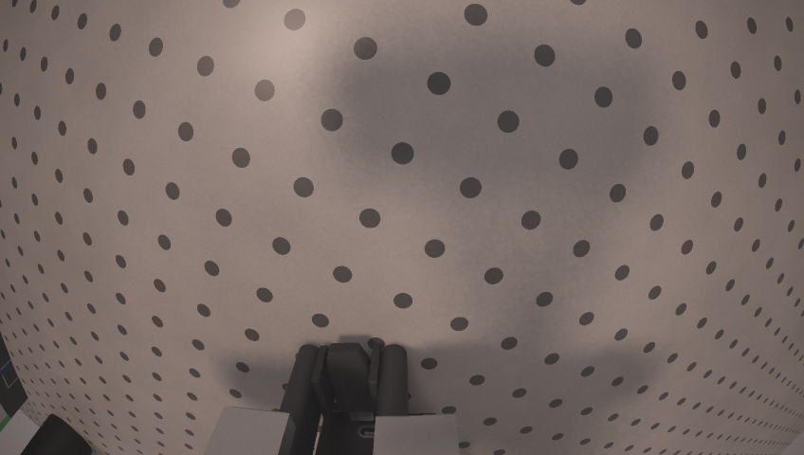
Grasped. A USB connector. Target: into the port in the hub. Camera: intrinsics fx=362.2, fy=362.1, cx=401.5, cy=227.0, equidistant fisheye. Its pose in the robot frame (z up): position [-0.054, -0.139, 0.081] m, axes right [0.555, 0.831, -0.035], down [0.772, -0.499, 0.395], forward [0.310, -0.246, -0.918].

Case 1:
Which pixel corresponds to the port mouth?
(374, 431)
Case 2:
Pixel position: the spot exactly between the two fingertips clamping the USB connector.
(353, 365)
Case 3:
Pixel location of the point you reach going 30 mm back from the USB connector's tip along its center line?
(346, 355)
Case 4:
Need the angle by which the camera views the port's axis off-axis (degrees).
35 deg
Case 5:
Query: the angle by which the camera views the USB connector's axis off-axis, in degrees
38 deg
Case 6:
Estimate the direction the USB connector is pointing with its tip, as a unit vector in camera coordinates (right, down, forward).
[0.09, 0.92, 0.39]
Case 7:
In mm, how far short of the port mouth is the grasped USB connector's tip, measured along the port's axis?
4.4 mm
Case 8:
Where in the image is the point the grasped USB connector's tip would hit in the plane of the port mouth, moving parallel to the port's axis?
(364, 425)
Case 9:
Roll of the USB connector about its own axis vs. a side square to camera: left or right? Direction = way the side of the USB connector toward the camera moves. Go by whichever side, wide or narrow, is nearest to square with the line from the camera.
Left
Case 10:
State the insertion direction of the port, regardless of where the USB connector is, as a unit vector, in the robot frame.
[0.86, -0.51, 0.00]
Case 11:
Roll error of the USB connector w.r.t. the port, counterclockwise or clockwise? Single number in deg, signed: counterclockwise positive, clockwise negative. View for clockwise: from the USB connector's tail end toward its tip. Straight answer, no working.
+1
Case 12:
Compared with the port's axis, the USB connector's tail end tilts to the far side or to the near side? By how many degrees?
Far side, 1 deg
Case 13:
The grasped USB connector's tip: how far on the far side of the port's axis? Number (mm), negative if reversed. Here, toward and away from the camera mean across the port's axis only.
+3.3
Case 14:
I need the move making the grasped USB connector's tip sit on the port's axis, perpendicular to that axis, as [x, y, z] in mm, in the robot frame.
[1.9, 3.1, 2.4]
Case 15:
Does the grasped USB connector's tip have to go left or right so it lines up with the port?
Right
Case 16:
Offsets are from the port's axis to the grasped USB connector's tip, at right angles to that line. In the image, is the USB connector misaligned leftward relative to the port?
Yes
